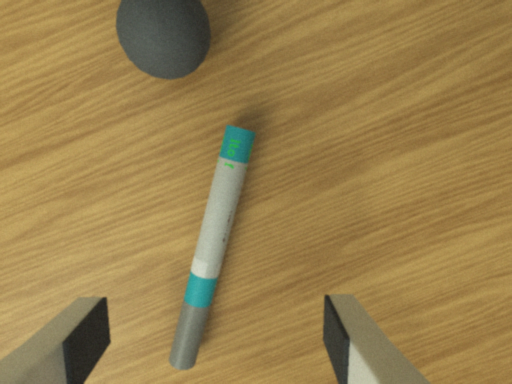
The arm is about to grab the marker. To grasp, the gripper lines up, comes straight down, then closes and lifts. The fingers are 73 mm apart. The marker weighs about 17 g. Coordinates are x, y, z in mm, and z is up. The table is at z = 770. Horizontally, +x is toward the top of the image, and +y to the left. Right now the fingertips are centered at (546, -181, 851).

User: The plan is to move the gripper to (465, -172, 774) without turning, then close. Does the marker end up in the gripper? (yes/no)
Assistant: no

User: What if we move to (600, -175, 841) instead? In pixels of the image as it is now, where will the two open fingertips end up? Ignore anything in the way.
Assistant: (91, 159) and (304, 158)

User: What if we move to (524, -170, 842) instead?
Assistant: (94, 360) and (287, 357)

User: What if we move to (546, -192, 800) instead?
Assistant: (175, 262) and (323, 261)

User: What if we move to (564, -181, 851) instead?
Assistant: (105, 270) and (325, 268)
